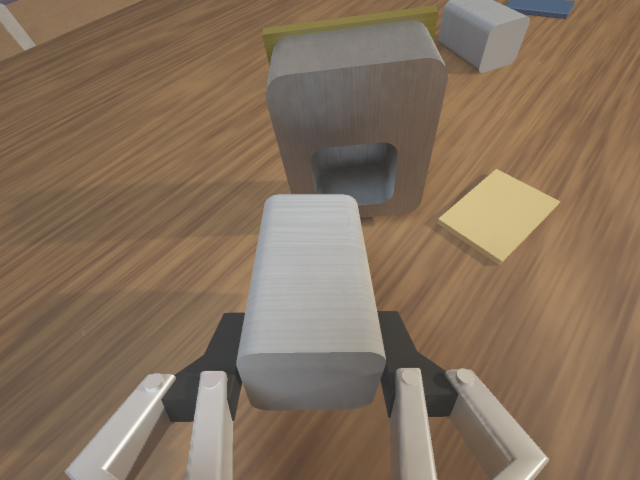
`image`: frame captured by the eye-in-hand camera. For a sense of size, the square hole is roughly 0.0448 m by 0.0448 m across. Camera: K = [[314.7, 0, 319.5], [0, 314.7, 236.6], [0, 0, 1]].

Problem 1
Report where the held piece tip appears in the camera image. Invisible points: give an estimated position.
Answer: (311, 230)

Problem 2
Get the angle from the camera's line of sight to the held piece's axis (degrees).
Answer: 42°

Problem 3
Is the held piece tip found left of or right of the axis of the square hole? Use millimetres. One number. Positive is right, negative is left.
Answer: -23

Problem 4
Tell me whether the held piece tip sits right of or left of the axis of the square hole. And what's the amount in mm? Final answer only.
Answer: Left, 23 mm

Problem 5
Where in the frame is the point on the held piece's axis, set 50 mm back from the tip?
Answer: (311, 327)

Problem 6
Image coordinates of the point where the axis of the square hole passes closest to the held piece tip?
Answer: (360, 236)

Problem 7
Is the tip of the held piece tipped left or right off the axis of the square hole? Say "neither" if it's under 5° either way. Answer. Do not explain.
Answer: neither

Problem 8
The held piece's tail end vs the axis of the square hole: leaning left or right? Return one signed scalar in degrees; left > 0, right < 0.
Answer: -2

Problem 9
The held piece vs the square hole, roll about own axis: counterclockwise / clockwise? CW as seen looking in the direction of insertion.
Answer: Clockwise

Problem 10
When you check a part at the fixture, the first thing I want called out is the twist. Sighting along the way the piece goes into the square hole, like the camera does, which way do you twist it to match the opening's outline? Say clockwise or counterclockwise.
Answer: counterclockwise

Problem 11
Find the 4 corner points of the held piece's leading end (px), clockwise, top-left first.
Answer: (262, 194), (359, 194), (351, 260), (271, 260)

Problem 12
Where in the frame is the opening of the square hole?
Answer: (354, 178)

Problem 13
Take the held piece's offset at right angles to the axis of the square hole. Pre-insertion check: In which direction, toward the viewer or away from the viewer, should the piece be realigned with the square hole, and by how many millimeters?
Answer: Away from the viewer, 7 mm

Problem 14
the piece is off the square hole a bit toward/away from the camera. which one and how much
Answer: toward, 7 mm

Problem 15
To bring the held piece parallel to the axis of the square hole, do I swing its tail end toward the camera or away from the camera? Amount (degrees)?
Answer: Away, 11°

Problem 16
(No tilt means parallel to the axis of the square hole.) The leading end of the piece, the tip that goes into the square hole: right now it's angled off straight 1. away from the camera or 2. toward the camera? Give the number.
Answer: 1

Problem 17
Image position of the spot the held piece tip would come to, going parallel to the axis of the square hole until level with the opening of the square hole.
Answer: (311, 172)

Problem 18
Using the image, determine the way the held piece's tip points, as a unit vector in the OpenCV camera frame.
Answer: [-0.02, -0.68, 0.73]
